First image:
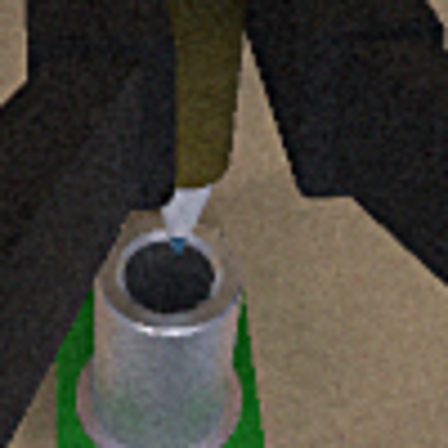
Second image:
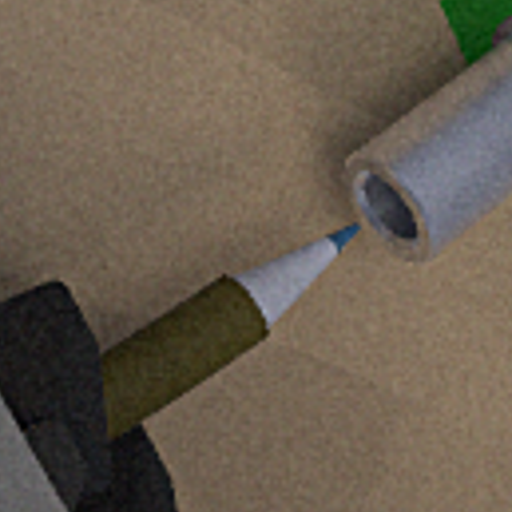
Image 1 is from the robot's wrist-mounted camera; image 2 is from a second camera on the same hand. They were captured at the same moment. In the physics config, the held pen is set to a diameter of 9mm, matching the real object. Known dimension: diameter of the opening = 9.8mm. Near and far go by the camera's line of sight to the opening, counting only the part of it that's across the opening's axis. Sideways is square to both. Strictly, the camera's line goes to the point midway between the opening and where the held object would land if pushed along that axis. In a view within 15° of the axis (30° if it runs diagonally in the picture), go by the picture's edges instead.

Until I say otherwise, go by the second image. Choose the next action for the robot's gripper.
Move the held pen 1 mm down in the image. Then guide it straight in.
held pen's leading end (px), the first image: (177, 250)
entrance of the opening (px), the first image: (169, 271)
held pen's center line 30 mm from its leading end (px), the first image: (192, 66)
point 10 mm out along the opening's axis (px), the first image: (173, 218)
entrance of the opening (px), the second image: (385, 211)
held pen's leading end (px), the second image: (357, 226)
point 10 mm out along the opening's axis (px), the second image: (321, 258)
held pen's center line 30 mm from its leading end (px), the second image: (146, 371)
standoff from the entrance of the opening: 4 mm
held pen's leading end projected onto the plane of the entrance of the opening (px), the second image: (383, 206)
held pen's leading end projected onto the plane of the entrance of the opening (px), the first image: (175, 271)
